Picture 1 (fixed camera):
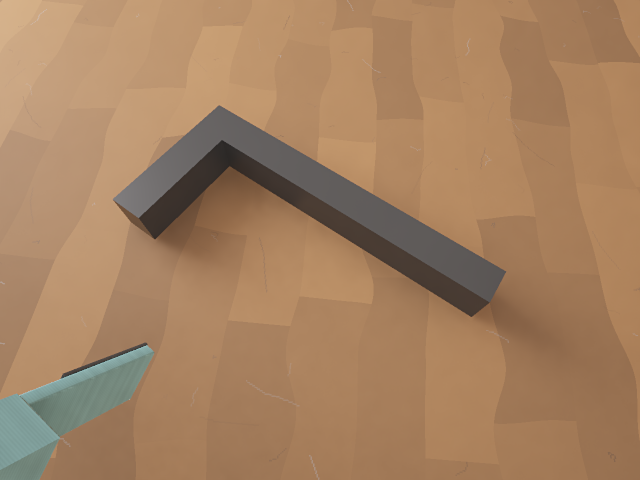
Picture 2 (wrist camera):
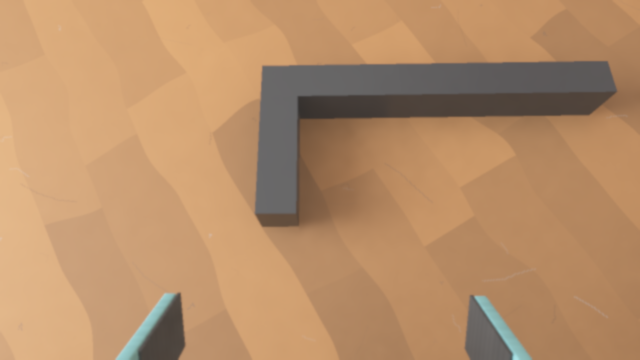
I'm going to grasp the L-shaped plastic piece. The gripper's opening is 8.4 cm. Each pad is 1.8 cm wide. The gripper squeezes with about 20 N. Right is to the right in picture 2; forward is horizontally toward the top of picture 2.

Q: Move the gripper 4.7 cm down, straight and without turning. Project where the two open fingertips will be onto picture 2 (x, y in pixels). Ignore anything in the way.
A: (220, 324) and (429, 326)

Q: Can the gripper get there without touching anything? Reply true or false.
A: false

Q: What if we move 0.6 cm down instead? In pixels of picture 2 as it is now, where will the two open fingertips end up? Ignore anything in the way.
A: (189, 320) and (460, 322)
